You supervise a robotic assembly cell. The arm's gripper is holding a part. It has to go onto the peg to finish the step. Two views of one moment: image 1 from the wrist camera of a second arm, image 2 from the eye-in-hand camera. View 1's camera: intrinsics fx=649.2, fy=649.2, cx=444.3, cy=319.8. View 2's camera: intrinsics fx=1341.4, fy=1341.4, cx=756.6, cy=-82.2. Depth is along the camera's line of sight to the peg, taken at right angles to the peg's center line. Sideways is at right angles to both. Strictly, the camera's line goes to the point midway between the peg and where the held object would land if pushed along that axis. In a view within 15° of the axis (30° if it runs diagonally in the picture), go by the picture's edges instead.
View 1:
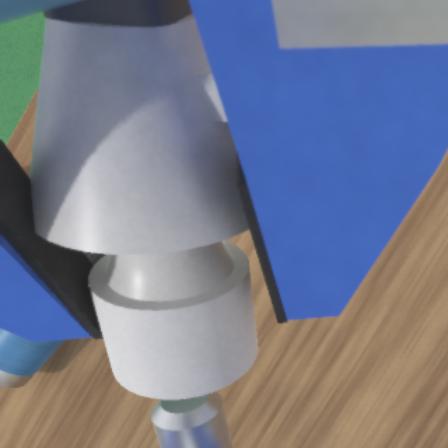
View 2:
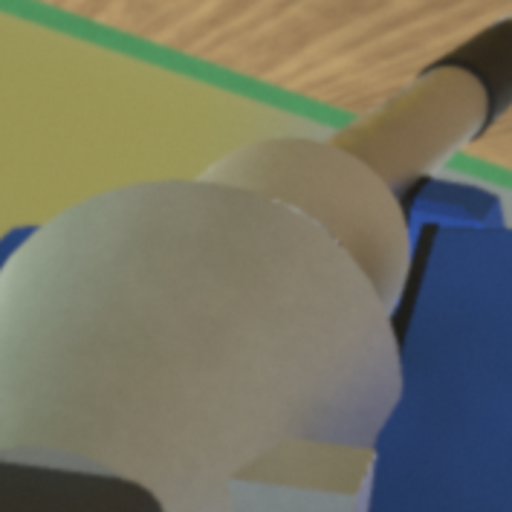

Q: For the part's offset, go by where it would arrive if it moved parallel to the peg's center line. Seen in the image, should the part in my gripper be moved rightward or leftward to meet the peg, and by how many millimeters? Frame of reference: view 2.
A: Leftward, 2.3 mm
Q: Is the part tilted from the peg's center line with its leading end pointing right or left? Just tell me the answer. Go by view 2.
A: Left
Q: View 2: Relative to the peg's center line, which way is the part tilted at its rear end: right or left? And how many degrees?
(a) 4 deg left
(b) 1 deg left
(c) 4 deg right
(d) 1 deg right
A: c
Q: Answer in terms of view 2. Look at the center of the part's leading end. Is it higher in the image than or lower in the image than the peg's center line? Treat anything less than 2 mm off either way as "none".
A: none
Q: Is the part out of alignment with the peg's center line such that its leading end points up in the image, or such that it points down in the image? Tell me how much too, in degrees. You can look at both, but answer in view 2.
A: Up, 4 deg
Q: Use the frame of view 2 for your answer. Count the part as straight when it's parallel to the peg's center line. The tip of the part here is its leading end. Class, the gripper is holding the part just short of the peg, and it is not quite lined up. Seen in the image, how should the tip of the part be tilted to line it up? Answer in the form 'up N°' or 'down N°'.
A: down 4°
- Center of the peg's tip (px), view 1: (184, 398)
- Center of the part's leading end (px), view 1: (187, 355)
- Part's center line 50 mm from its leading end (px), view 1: (128, 35)
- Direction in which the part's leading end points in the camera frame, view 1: [-0.08, 0.82, 0.57]
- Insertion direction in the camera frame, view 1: [0.00, 0.85, 0.52]
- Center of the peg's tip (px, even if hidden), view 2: (302, 222)
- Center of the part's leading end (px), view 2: (293, 249)
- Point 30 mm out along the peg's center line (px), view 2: (174, 325)
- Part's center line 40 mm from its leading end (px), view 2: (123, 465)
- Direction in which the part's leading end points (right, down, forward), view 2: [-0.05, -0.13, 0.99]
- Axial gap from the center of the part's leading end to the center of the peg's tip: 9.0 mm
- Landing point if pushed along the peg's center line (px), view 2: (324, 223)
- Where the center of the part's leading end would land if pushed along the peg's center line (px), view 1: (198, 397)
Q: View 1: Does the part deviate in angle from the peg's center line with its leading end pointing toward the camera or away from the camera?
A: Away
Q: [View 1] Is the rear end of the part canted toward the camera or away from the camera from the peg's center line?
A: Toward
